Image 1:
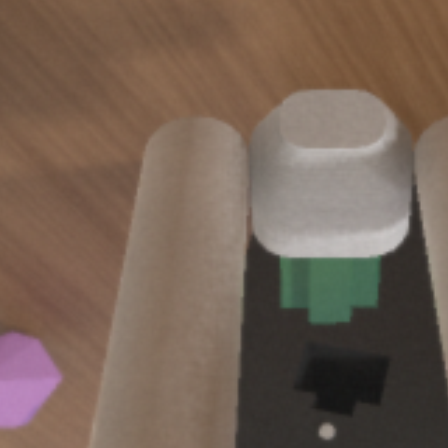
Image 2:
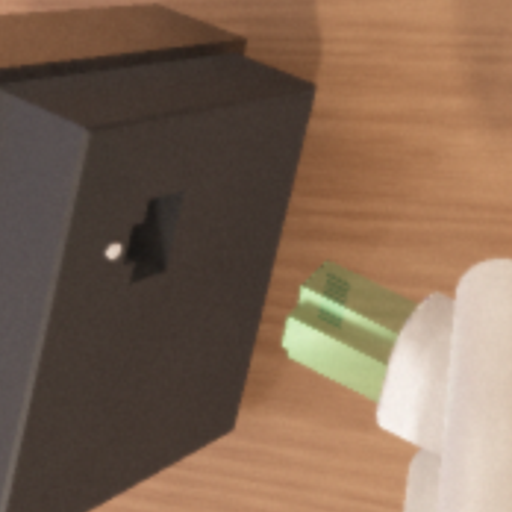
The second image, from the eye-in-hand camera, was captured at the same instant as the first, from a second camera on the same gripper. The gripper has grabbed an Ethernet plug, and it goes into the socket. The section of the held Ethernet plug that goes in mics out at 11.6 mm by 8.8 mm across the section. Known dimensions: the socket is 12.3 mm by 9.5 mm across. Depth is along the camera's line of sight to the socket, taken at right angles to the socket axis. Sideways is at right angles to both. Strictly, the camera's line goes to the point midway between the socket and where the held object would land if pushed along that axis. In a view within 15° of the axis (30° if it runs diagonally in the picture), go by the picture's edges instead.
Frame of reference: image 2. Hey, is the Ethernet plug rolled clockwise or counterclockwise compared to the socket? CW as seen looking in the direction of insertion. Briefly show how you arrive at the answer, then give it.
Across its tip, its midline runs from [299, 341] to [314, 272]
Matched to the socket, that would run from [293, 346] to [320, 267]
So it's rolled about 15° counterclockwise
Answer: counterclockwise

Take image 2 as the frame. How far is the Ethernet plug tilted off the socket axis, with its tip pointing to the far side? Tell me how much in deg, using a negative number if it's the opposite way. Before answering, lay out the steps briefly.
If it were straight, the Ethernet plug would be seen about 63° from end-on
It's seen about 72° from end-on
Its back end leans 72 - 63 = 9° to the far side, so its tip points to the near side
Answer: -9
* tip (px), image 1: [328, 285]
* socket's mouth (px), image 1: [342, 372]
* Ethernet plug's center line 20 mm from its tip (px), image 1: [330, 188]
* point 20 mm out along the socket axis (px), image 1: [327, 309]
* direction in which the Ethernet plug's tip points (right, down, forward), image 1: [-0.02, 0.66, 0.76]
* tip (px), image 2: [306, 307]
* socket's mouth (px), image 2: [157, 236]
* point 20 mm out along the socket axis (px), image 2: [272, 291]
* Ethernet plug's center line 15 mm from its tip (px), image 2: [405, 356]
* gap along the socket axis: 25.1 mm
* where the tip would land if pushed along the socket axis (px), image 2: [162, 237]
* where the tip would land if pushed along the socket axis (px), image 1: [347, 366]
